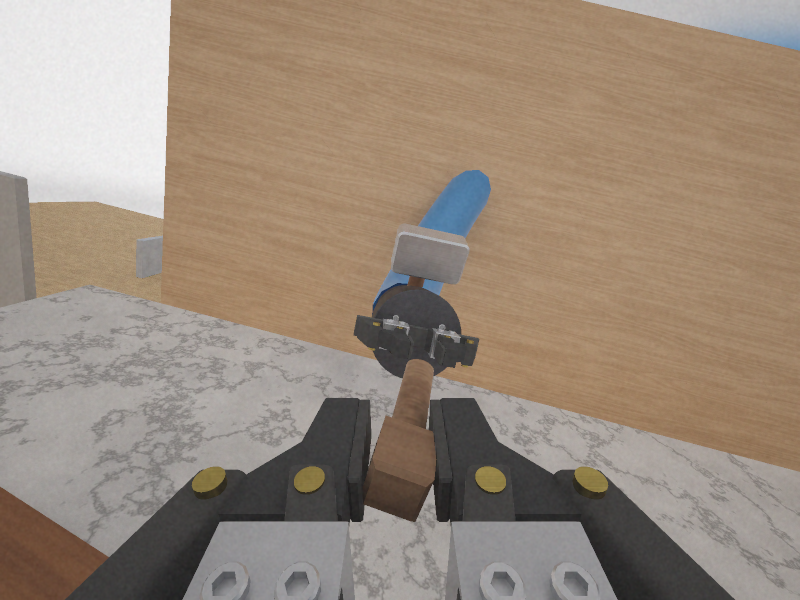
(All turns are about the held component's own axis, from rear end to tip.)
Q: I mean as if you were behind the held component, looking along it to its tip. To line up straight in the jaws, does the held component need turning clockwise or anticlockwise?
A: anticlockwise

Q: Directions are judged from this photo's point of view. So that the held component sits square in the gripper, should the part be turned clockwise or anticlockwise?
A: anticlockwise

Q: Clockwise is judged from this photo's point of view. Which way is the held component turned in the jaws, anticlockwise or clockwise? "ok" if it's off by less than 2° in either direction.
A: clockwise

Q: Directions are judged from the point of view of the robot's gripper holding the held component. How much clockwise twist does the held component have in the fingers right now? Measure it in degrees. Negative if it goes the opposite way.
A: +16
